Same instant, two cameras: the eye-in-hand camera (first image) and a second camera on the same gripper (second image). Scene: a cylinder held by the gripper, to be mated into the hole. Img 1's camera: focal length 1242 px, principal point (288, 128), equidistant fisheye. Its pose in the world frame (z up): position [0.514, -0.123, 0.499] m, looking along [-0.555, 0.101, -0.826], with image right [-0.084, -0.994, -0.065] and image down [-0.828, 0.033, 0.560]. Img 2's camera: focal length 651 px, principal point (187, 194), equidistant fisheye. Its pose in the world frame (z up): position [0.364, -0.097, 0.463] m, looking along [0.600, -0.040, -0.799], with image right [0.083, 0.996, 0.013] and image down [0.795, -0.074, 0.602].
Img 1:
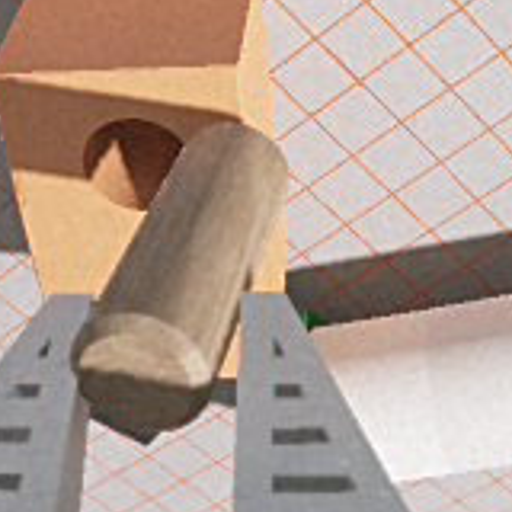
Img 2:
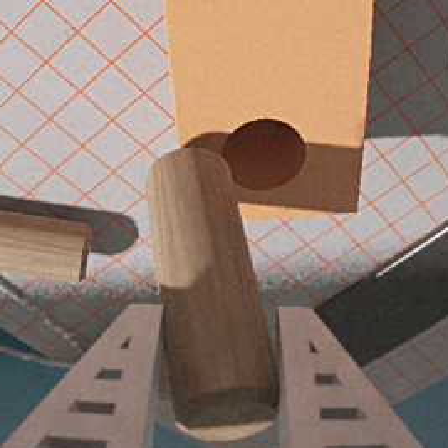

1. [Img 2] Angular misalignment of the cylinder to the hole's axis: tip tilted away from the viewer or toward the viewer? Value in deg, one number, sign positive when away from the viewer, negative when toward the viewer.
-9

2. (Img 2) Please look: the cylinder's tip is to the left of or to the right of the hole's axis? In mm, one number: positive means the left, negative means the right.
13.0

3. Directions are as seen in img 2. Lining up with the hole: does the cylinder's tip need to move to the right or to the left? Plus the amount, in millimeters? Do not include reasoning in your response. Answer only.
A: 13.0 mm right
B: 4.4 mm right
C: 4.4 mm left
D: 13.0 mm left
A

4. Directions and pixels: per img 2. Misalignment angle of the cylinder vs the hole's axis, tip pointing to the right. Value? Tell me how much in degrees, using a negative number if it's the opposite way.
-5

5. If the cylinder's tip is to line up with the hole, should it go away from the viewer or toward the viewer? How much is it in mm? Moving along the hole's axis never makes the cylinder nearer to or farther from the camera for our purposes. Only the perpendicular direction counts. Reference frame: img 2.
Toward, 0.3 mm
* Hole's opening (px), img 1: (137, 165)
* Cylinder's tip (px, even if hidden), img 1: (236, 168)
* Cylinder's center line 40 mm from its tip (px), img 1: (148, 356)
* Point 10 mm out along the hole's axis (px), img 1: (124, 214)
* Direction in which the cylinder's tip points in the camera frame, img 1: [0.18, -0.42, 0.89]
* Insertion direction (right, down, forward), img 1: [0.06, -0.56, 0.83]
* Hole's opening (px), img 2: (263, 155)
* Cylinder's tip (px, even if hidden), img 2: (186, 173)
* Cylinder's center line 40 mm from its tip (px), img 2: (226, 391)
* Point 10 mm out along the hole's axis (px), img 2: (270, 191)
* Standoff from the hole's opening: 2.3 mm
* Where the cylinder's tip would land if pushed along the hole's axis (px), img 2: (186, 165)
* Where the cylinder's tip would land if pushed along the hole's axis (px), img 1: (238, 157)

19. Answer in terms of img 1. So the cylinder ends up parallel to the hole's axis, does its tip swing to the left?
Yes

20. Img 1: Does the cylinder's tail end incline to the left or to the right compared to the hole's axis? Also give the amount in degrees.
Left, 8 degrees
